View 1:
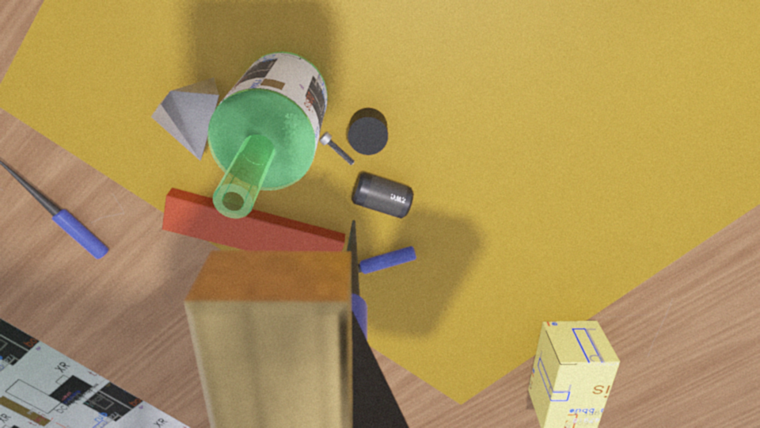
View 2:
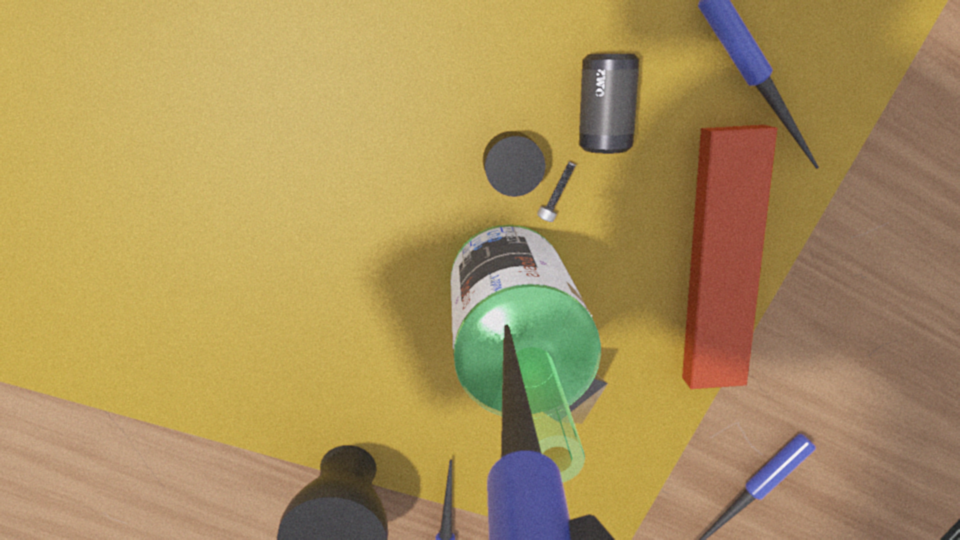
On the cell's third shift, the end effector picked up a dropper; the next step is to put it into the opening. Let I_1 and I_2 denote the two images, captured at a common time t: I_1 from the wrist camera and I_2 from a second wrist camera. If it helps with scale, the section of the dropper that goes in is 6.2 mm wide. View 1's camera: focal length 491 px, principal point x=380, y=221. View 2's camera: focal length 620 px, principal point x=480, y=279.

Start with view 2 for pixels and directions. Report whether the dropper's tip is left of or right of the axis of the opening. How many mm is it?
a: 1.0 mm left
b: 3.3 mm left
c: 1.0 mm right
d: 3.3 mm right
b
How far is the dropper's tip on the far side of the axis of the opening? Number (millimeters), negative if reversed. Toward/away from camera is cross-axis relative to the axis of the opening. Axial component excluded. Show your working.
View 2: tip at x=506, y=326, opening at x=556, y=459
View 1: tip at x=353, y=221, opening at x=232, y=201
Let g be the gap along the axis, d the offset away from view 2's camera, and s the offset to the right in view 2
s ≈ -3.3 mm
In view 2 it looks -26.9 mm out along the axis: 0.62 g + 0.79 d + 0.01 s = -26.9
In view 1 it looks 38.0 mm across the axis (right is positive): -0.92 d + 0.4 s = 38.0
Solving: g = 11.1 mm, d = -42.7 mm
Answer: -42.7
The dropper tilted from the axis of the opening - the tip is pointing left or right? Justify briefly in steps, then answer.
Tip at x=506, y=326
50 mm back along its center line: x=526, y=502
If it were straight, that would be at x=544, y=496
The difference has a component of 19.0 px left
At about 8.04 px/mm, that's 19.0 / 8.04 = 2.4 mm
Its rear end leans asin(2.4 / 50) = 3° that way, so its tip points right
Answer: right
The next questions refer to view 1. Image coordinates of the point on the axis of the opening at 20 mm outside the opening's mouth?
x=217, y=231
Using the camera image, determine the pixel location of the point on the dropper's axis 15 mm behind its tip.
x=352, y=244
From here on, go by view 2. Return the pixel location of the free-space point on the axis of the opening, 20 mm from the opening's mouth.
x=572, y=519
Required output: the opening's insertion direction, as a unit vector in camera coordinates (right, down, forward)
[-0.06, -0.35, 0.94]
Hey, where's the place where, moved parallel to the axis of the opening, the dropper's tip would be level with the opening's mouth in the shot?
x=501, y=305
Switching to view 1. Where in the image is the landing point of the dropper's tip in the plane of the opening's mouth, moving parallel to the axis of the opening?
x=354, y=205
